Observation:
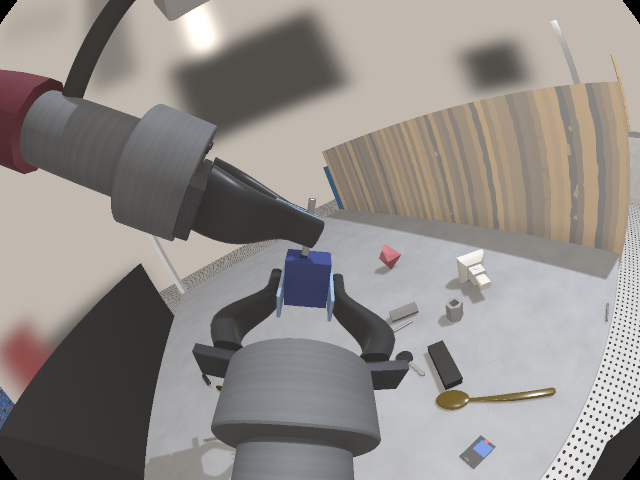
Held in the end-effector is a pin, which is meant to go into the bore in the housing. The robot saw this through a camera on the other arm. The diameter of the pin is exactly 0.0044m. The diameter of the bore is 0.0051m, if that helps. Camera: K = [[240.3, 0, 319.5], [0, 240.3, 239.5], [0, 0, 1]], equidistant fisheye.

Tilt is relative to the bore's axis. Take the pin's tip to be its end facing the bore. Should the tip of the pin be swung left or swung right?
It should be swung right.
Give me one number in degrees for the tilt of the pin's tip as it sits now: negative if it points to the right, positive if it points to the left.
+3°
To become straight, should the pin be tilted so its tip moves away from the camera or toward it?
It should be tilted so its tip moves away from the camera.
